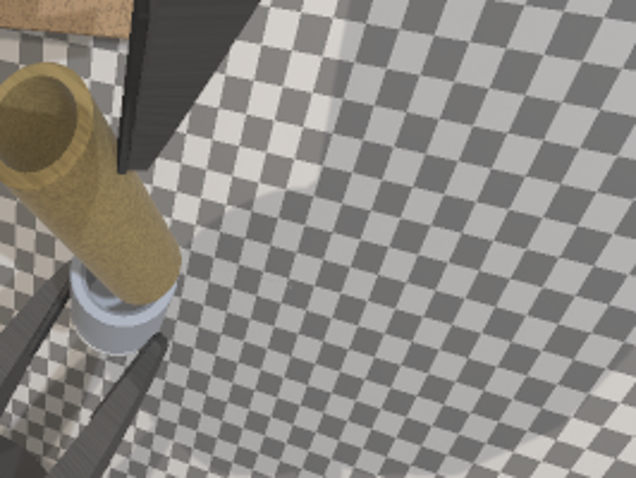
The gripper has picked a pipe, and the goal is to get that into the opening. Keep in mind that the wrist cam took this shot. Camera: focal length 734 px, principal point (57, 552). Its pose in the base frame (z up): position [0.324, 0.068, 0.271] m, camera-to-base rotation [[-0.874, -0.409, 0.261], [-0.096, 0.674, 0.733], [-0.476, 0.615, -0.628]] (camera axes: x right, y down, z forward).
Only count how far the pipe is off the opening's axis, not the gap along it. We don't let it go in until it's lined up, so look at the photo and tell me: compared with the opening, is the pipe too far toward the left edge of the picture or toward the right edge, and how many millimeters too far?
Toward the right edge, 4.5 mm
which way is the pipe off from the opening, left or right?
right
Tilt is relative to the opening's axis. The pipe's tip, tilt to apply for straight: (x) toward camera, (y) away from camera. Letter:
x
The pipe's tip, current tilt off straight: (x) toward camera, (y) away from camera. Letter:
y
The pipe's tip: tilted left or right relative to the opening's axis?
right
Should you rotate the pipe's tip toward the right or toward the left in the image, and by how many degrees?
Toward the left, 19°
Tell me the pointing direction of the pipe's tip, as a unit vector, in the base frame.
[-0.04, 0.62, -0.79]
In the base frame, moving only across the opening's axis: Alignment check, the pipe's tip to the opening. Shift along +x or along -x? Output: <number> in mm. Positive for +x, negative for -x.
4.2
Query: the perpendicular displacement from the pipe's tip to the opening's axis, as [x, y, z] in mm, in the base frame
[4.2, 0.2, 1.8]
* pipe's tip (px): (142, 265)
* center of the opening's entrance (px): (124, 272)
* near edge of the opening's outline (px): (115, 309)
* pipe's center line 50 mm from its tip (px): (84, 189)
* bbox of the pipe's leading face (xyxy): [105, 224, 181, 305]
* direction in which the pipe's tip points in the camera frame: [0.35, -0.05, 0.93]
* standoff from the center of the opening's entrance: 6.3 mm
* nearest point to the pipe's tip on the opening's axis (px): (125, 263)
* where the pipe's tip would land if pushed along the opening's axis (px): (140, 273)
